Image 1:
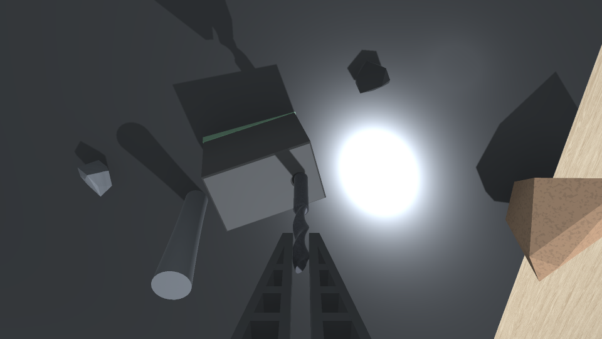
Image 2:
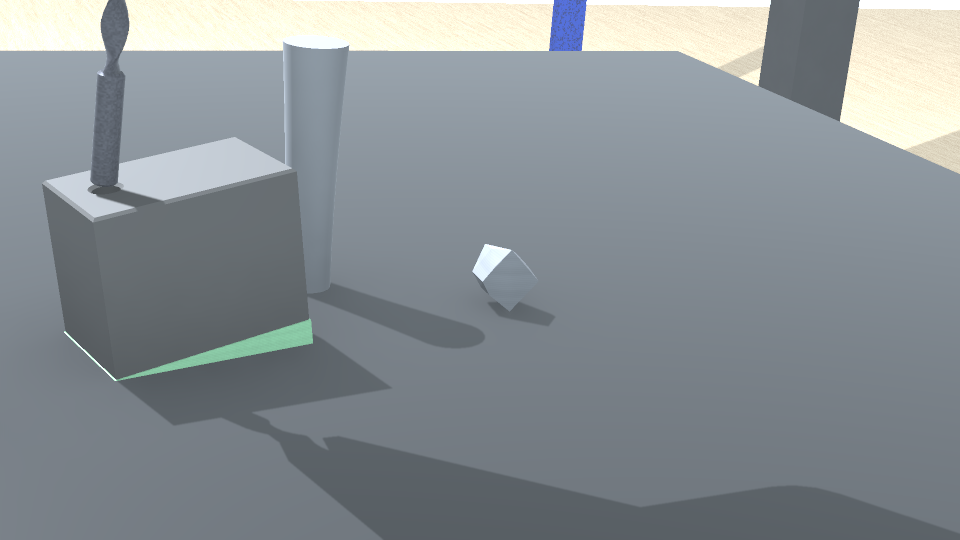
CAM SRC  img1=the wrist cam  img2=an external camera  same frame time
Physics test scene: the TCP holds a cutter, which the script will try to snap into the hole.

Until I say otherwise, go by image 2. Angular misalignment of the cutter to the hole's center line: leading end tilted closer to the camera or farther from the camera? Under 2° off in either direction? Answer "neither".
neither
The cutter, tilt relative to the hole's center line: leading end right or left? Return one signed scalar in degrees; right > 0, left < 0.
-11.1
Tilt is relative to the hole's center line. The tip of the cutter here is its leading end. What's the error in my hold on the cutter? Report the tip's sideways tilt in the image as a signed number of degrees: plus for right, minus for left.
-11.1°
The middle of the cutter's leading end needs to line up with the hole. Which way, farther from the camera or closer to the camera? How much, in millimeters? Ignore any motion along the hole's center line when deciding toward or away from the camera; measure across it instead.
2 mm farther
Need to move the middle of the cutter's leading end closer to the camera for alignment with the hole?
no
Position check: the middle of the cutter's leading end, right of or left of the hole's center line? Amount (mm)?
0 mm
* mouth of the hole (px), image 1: [299, 179]
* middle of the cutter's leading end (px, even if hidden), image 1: [301, 177]
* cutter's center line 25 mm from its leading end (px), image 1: [301, 203]
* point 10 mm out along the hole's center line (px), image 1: [303, 189]
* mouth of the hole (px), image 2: [105, 188]
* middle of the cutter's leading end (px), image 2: [103, 183]
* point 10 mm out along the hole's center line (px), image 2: [100, 152]
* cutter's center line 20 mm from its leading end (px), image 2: [108, 110]
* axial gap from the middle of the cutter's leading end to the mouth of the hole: 2 mm
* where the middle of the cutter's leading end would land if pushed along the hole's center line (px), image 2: [104, 191]
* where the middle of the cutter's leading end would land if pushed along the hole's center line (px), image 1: [300, 176]
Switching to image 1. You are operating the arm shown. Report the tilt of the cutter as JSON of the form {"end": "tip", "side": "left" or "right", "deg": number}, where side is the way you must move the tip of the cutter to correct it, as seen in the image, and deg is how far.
{"end": "tip", "side": "left", "deg": 10.7}
